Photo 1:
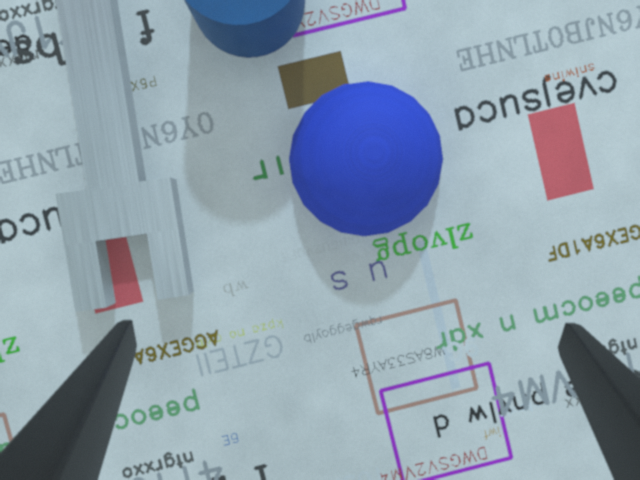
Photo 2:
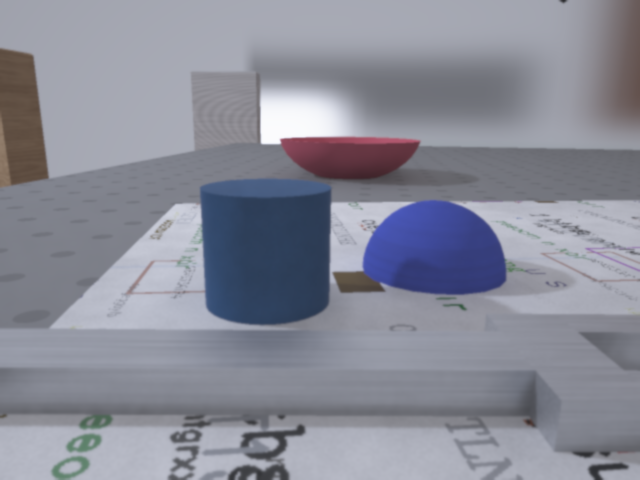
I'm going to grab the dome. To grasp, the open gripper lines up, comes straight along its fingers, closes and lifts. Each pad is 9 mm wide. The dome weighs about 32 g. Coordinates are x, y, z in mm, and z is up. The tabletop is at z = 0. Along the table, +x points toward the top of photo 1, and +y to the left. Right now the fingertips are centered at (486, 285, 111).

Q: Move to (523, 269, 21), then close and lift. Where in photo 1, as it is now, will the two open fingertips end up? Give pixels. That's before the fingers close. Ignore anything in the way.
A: (250, 179) and (496, 182)

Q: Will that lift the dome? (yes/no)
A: no
